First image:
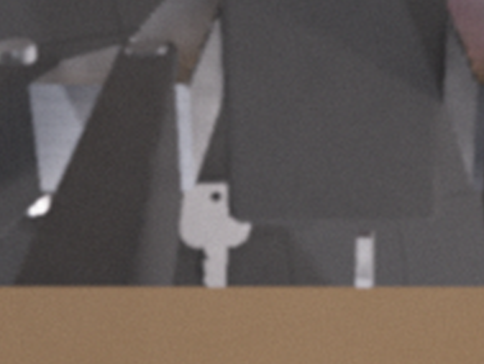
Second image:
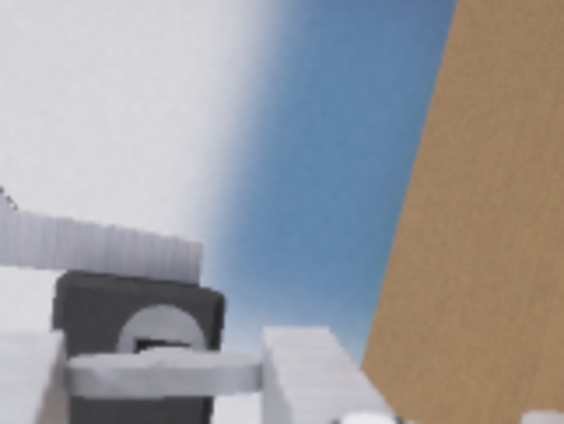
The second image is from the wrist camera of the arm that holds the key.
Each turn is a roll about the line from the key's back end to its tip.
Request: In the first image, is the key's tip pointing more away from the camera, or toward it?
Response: toward
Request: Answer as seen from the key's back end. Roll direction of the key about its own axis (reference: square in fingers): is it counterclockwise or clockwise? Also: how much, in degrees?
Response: 0°
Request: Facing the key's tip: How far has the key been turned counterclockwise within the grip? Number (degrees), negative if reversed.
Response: 0
